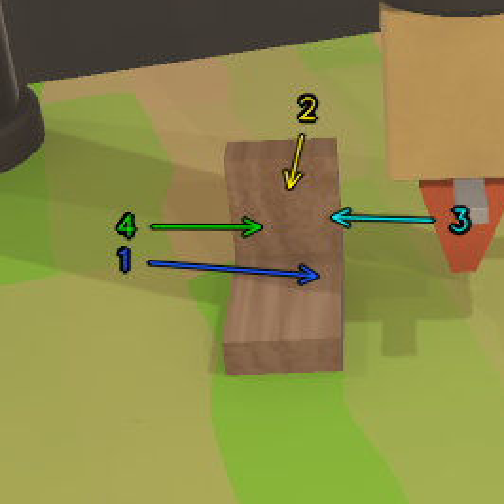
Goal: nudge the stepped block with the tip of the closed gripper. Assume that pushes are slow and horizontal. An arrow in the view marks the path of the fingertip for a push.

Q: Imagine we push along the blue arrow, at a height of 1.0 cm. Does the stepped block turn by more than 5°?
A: Yes.
